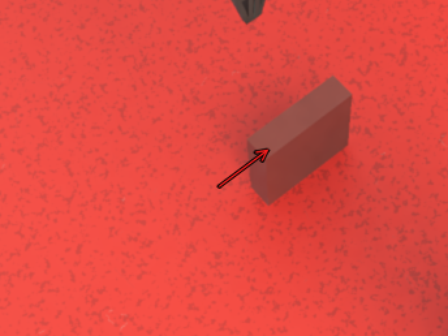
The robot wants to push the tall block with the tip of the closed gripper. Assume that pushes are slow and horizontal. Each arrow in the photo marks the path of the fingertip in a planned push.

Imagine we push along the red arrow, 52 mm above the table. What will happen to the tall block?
It slides along with almost no turn.
